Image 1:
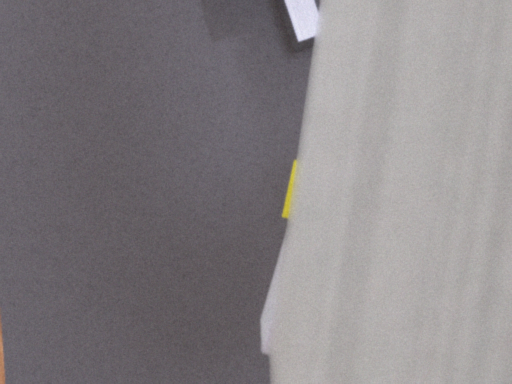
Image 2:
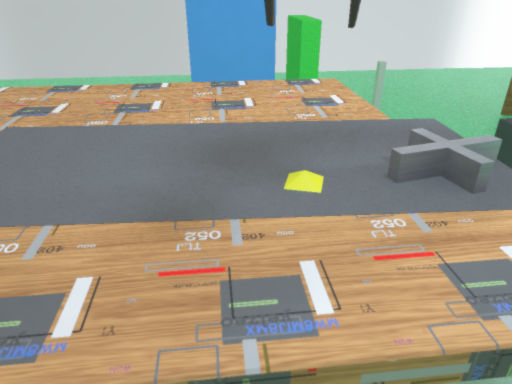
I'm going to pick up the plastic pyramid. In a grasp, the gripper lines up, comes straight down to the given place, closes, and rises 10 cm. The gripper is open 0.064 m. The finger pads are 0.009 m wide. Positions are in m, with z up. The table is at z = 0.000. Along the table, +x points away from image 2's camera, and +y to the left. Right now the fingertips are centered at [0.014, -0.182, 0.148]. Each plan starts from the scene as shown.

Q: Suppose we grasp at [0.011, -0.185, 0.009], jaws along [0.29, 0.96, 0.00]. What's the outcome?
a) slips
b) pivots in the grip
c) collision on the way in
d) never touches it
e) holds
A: a

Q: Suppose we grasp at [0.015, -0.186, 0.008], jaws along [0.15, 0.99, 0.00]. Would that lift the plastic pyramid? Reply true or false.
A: false

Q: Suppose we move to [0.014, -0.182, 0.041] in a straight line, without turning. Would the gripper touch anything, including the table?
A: No
